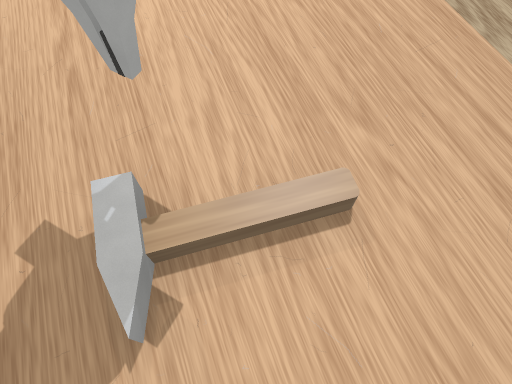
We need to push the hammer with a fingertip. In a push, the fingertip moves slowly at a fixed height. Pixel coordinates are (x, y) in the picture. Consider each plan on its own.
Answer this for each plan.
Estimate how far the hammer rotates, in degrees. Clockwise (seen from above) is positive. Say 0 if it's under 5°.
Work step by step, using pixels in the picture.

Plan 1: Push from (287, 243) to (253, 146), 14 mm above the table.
Center of mass: (135, 238)
Looking along the push, its line passes 96 mm right of the center of mass.
Pushing on the right turns it counterclockwise.
Answer: -38

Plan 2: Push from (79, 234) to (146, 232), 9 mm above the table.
Center of mass: (135, 238)
Looking along the push, its line passes 5 mm left of the center of mass.
Pushing on the left turns it clockwise.
Answer: 17

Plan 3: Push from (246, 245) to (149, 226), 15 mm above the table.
Center of mass: (135, 238)
Looking along the push, its line passes 10 mm right of the center of mass.
Pushing on the right turns it counterclockwise.
Answer: -42

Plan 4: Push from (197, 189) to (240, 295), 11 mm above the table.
Center of mass: (135, 238)
Looking along the push, its line passes 50 mm left of the center of mass.
Pushing on the left turns it clockwise.
Answer: 49

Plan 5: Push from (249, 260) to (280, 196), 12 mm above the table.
Center of mass: (135, 238)
Looking along the push, its line passes 76 mm right of the center of mass.
Pushing on the right turns it counterclockwise.
Answer: -15
